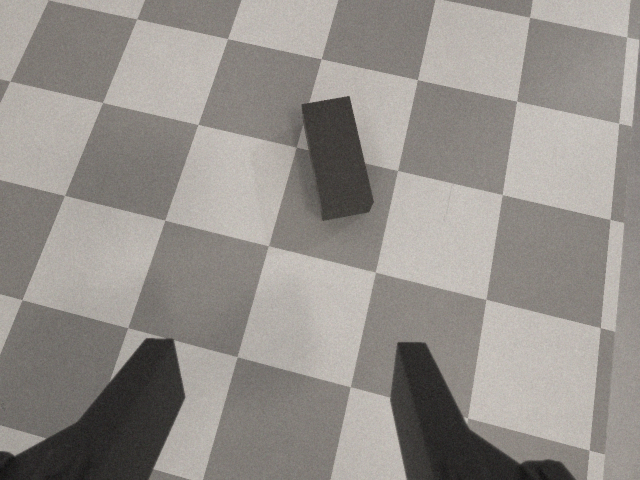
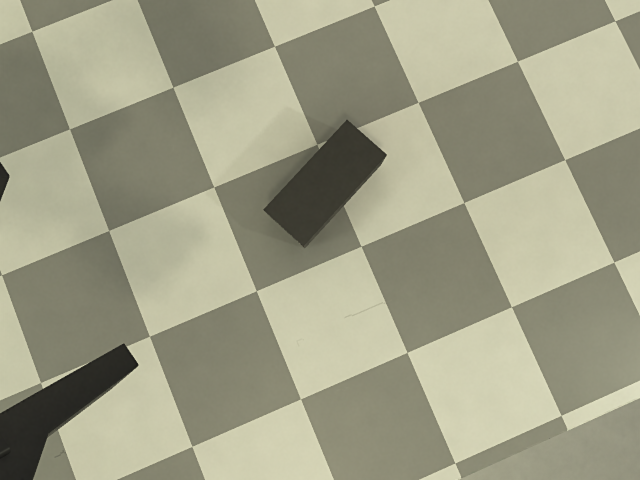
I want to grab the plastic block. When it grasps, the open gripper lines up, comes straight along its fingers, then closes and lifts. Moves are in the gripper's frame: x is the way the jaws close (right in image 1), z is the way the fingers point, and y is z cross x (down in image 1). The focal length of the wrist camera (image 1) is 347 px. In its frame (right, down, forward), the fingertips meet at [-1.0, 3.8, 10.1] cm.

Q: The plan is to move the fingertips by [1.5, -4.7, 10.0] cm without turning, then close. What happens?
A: It's held firmly, and lifts cleanly.
